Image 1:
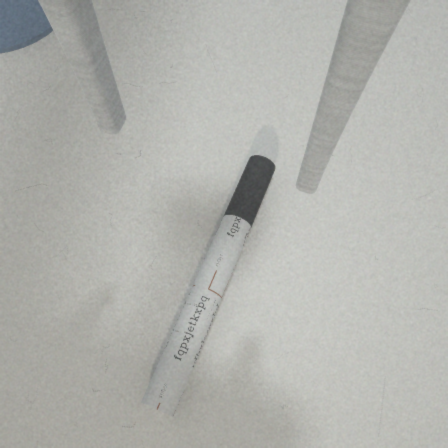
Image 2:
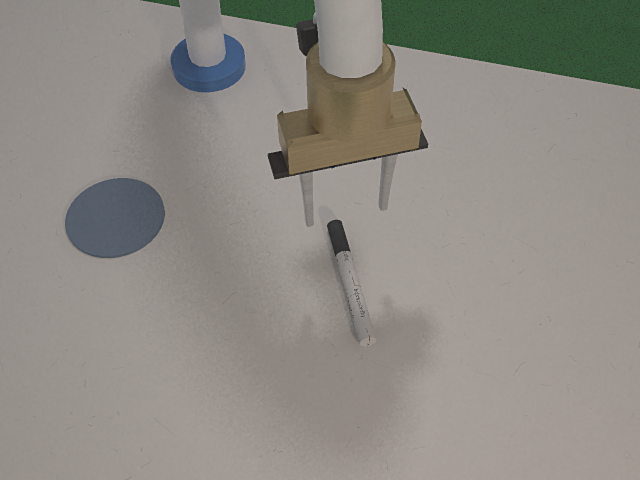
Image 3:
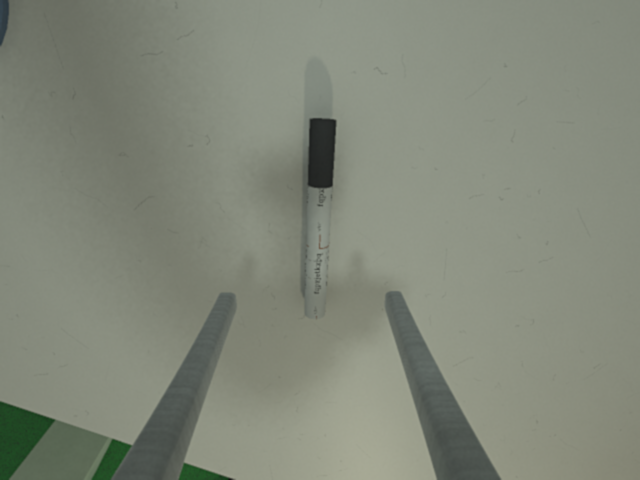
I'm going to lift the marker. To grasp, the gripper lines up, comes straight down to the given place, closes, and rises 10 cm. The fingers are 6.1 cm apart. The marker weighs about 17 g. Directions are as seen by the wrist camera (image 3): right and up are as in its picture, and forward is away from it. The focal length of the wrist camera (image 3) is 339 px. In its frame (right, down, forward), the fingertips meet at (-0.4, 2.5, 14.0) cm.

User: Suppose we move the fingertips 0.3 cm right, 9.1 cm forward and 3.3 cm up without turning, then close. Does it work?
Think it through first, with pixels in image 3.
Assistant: Open fingertips: (273, 227) and (362, 227)
Their height above the table: 0.8 cm
Way in: clear.
The fingers overlap it by 0.8 cm from their tips.
Width at the pads: 1.5 cm
Once gripped, the pads press on it head-on.
Weight: about 17 g
Center of mass: (318, 227), 0.0 cm horizontally from the middle of where it's gripped
The pads can hold that.
Answer: Yes.

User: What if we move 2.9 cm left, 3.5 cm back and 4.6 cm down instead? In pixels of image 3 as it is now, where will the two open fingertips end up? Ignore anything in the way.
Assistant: (113, 473) and (312, 470)

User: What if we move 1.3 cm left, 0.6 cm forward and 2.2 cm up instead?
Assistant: (210, 247) and (352, 247)
